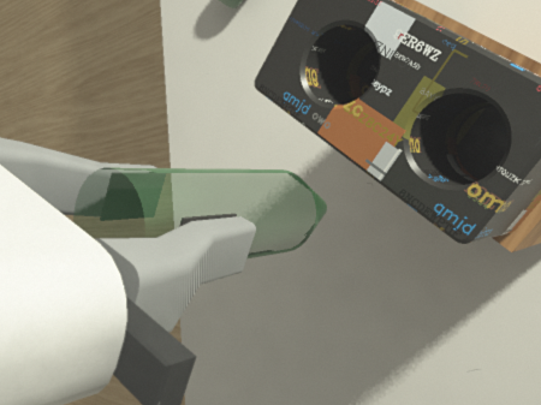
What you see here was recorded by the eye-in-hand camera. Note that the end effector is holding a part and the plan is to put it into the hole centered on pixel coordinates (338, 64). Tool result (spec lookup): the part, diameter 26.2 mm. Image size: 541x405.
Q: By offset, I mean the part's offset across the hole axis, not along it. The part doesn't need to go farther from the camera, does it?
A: No, it doesn't.
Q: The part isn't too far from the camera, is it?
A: Yes, it is.
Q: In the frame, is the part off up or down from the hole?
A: down
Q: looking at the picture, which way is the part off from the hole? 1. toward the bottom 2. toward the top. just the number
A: 1
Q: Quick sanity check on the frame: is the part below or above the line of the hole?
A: Below
